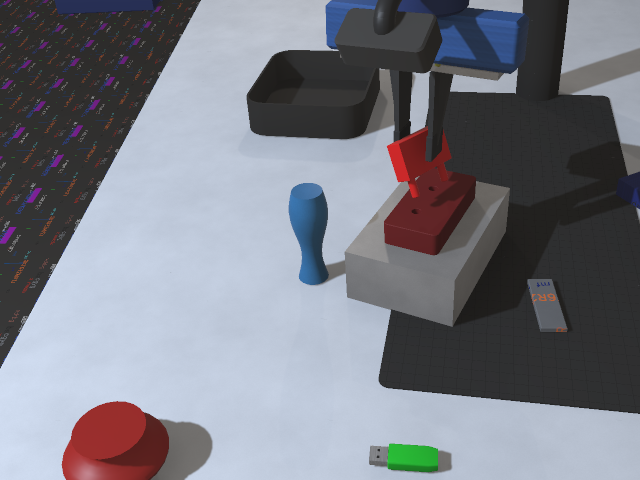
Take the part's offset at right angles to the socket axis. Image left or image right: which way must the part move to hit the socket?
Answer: Image left

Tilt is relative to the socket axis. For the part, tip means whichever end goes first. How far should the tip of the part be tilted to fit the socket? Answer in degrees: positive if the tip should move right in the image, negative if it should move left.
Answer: -18°

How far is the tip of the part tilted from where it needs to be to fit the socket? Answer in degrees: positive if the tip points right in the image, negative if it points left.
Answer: +18°

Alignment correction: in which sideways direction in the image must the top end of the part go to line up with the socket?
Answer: Right

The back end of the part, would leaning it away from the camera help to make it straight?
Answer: No

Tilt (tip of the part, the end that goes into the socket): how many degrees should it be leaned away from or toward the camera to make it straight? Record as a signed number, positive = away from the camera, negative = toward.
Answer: 19°

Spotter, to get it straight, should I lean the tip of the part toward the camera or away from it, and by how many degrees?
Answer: Away from the camera, 19°
